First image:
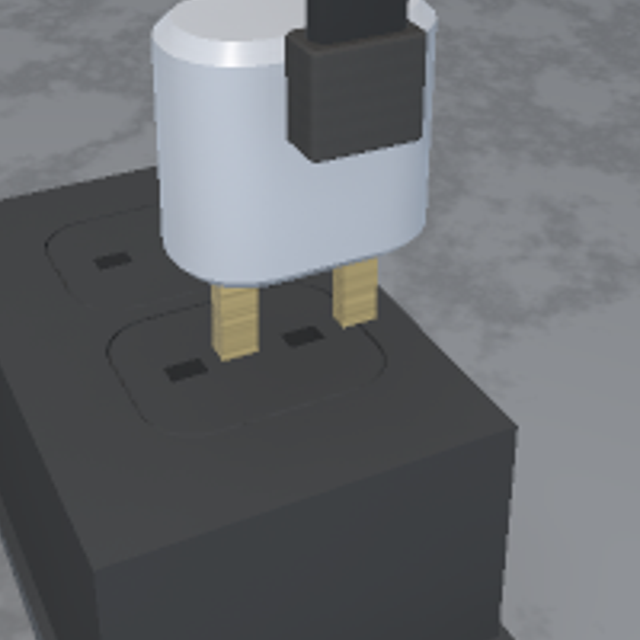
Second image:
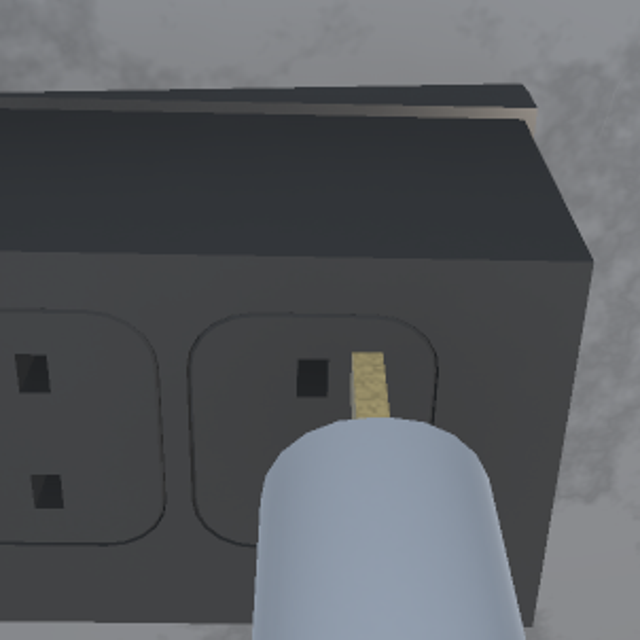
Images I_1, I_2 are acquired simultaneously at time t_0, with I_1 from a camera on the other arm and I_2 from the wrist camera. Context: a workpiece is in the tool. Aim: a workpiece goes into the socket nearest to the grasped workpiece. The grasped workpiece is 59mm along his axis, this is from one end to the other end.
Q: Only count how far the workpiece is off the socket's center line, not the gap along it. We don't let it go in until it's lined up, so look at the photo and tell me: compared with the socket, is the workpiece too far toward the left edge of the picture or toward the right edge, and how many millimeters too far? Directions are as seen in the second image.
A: Toward the right edge, 7 mm
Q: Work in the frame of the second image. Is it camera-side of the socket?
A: Yes.
